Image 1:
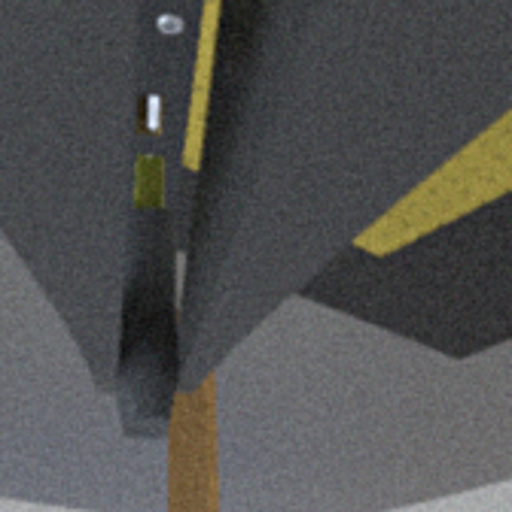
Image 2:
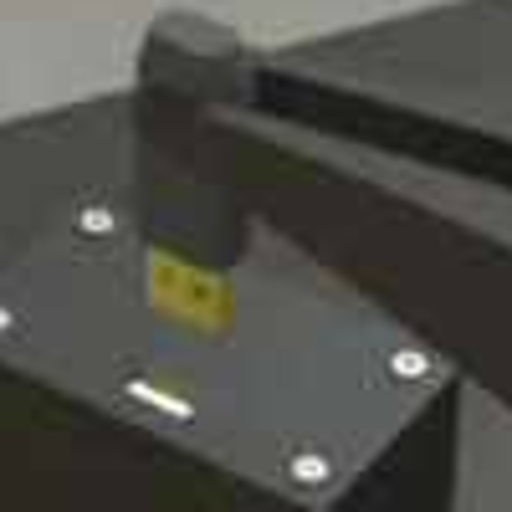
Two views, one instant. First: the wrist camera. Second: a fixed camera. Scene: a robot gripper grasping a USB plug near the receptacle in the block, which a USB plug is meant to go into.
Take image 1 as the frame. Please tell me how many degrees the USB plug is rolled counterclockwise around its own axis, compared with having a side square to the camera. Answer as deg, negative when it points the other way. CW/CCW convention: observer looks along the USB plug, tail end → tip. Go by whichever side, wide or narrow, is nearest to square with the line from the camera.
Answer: -2.4
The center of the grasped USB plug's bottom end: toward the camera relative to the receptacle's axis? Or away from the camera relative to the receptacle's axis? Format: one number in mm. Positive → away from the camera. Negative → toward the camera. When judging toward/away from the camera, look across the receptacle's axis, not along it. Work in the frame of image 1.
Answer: -4
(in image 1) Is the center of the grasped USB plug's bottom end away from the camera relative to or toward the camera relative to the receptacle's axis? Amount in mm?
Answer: Toward, 4 mm
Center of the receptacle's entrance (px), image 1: (149, 115)
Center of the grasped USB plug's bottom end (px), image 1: (148, 173)
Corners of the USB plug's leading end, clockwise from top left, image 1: (136, 153), (162, 154), (158, 192), (134, 191)
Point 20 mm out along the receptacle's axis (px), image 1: (150, 198)
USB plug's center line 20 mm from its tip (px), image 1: (147, 270)
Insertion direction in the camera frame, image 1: [0.01, -0.94, 0.35]
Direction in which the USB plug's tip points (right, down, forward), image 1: [0.03, -0.94, 0.34]
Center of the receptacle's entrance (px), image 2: (163, 391)
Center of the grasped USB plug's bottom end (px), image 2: (191, 308)
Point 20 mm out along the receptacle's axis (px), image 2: (164, 284)
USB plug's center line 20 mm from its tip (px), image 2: (192, 195)
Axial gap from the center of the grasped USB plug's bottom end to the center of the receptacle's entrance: 17 mm
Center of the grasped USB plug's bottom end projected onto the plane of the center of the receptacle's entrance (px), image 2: (190, 400)
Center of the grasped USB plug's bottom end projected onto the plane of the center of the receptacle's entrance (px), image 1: (147, 102)
